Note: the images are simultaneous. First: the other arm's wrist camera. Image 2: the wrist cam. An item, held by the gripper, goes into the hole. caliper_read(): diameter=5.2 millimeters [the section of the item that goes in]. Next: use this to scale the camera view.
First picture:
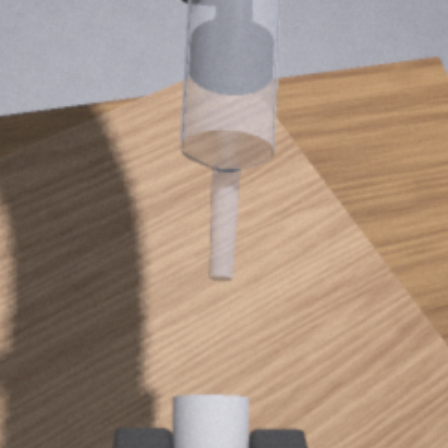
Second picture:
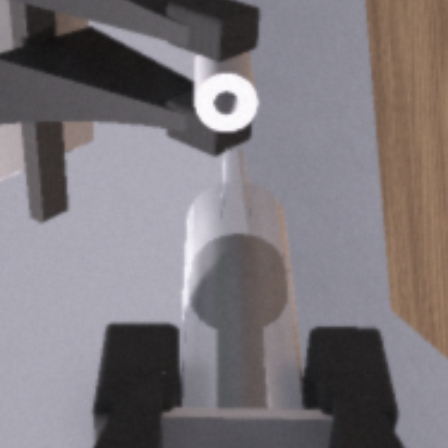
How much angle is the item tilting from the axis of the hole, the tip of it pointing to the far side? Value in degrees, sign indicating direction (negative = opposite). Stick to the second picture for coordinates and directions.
-2.0
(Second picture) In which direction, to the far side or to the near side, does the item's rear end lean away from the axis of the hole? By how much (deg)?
far side, 2.0°
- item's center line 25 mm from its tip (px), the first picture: x=227, y=142
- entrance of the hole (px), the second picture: x=226, y=103
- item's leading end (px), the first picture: x=220, y=278
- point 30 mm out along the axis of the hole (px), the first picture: x=212, y=228
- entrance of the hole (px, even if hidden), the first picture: x=210, y=397
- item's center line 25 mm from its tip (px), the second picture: x=236, y=228
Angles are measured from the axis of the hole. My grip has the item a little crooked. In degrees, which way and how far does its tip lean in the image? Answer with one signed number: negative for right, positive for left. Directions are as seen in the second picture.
-1.5°
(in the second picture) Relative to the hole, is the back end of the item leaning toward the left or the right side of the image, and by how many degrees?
Toward the left side, 1.5 degrees
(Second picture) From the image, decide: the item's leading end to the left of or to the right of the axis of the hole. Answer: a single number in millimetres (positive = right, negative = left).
+0.7
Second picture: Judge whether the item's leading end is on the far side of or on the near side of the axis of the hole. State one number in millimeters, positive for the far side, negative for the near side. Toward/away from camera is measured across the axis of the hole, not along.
+1.7
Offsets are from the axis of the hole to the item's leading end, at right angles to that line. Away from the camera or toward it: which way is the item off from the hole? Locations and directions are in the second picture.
away
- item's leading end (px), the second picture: x=234, y=156
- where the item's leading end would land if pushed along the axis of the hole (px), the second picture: x=230, y=110
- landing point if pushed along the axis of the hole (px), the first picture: x=219, y=397
